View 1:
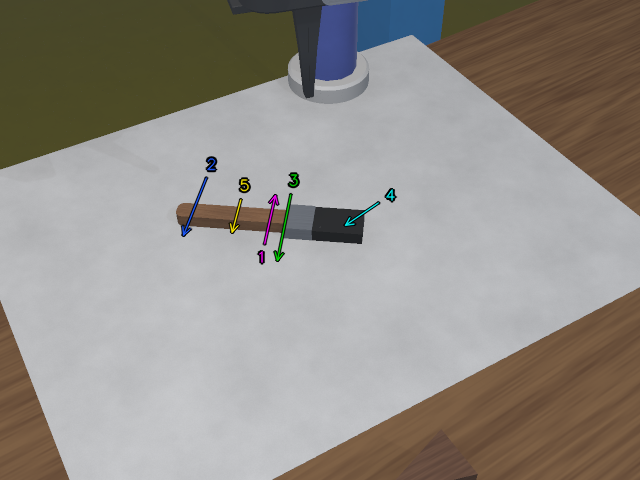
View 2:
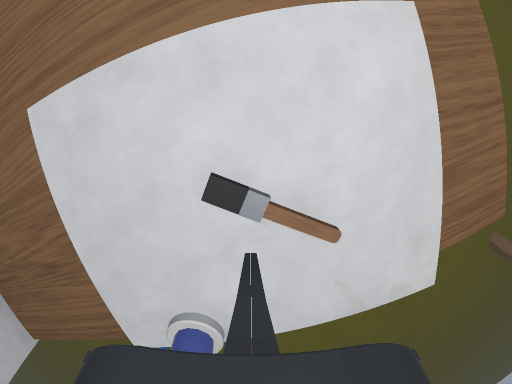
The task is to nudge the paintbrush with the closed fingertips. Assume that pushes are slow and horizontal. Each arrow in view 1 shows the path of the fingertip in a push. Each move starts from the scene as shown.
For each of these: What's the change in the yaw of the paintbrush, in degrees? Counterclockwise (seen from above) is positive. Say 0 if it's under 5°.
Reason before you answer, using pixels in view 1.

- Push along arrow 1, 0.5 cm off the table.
Center of mass: (280, 220)
Path: (264, 244) to (275, 195)
Looking along the push, its line passes 1.0 cm left of the center of mass.
Pushing on the left turns it clockwise.
Answer: -33

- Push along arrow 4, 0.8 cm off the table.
Center of mass: (280, 220)
Path: (378, 202) to (345, 225)
Looking along the push, its line passes 4.6 cm left of the center of mass.
Pushing on the left turns it clockwise.
Answer: -10
